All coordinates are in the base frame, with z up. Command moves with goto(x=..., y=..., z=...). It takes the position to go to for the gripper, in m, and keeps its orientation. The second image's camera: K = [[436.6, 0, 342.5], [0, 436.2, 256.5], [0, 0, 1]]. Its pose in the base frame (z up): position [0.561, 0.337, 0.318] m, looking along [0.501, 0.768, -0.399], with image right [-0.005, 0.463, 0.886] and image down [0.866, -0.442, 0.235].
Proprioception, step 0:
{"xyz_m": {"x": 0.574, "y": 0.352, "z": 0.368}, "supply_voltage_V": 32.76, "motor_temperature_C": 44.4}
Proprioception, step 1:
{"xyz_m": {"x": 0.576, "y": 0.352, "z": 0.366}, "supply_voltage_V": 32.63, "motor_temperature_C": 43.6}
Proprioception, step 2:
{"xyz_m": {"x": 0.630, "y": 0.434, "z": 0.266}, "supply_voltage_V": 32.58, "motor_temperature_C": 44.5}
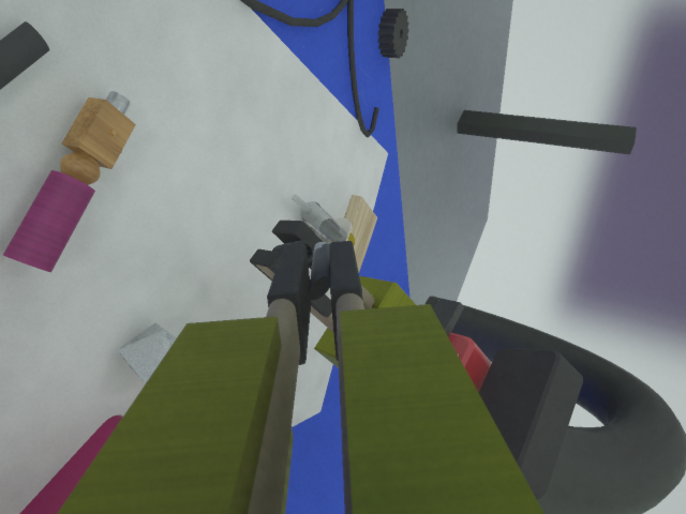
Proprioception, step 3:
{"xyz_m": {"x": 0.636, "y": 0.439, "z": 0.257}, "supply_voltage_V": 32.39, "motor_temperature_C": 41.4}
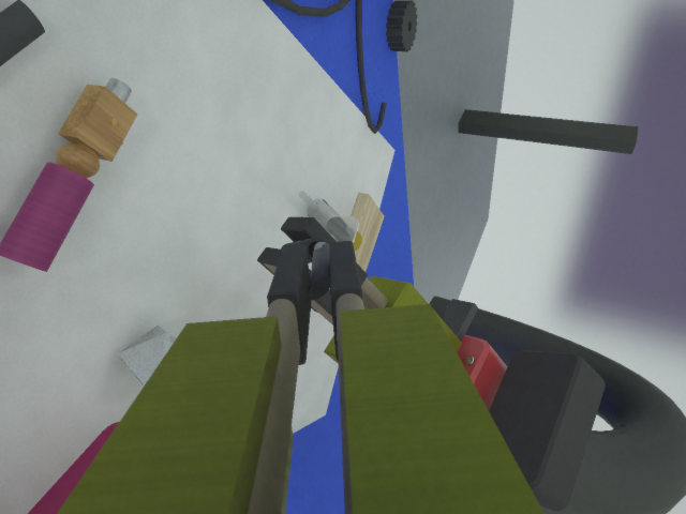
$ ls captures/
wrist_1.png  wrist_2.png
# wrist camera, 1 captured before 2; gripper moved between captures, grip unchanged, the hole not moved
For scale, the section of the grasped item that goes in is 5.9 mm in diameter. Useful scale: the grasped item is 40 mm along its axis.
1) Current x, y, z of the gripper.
{"x": 0.636, "y": 0.439, "z": 0.257}

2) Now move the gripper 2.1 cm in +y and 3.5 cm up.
goto(x=0.636, y=0.460, z=0.292)
